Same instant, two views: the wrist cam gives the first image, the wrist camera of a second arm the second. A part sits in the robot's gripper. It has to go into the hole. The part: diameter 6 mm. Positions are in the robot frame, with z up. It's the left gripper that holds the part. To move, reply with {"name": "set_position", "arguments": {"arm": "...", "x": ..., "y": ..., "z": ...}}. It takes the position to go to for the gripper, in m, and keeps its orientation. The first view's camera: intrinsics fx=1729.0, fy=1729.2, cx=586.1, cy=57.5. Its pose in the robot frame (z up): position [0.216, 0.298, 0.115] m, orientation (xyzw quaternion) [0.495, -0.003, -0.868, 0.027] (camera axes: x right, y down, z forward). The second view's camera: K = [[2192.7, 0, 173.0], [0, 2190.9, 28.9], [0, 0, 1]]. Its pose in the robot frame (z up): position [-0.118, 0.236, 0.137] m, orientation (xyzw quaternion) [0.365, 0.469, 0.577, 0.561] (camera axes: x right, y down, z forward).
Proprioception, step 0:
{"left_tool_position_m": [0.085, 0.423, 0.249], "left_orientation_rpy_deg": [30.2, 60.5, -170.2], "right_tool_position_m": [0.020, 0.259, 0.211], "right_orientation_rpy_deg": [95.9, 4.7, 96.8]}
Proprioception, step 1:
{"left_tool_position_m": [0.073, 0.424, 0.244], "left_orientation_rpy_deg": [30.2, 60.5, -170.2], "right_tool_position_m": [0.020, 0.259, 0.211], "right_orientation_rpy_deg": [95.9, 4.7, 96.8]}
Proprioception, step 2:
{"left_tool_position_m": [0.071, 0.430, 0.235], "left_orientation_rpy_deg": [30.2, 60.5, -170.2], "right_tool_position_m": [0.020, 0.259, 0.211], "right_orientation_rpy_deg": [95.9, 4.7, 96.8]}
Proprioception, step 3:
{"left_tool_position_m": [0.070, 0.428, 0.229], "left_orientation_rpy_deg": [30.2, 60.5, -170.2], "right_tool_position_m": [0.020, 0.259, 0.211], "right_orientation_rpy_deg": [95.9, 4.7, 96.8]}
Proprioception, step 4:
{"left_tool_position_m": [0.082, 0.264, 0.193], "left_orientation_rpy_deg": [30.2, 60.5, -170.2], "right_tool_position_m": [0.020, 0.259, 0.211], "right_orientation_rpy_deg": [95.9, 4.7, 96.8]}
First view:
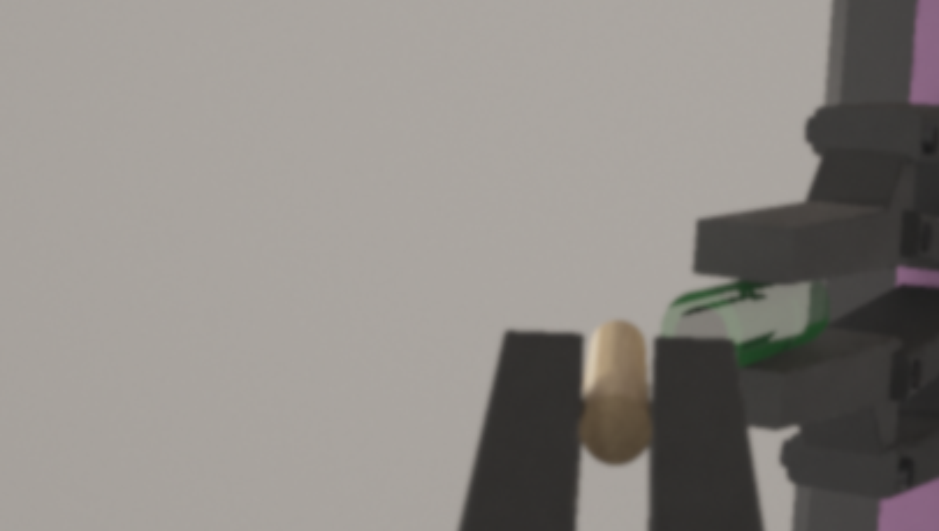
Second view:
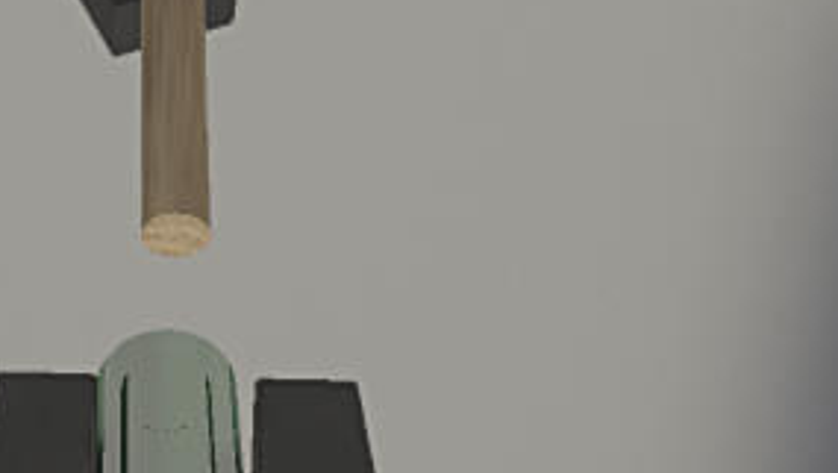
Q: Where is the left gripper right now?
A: [0.082, 0.264, 0.193]

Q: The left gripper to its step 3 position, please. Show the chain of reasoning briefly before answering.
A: Now at [0.082, 0.264, 0.193]
Move by [-0.012, 0.164, 0.036]
x: 0.082 - 0.012 = 0.070
y: 0.264 + 0.164 = 0.428
z: 0.193 + 0.036 = 0.229
So: {"name": "set_position", "arguments": {"arm": "left", "x": 0.070, "y": 0.428, "z": 0.229}}

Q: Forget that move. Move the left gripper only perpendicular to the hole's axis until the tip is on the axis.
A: {"name": "set_position", "arguments": {"arm": "left", "x": 0.082, "y": 0.263, "z": 0.193}}
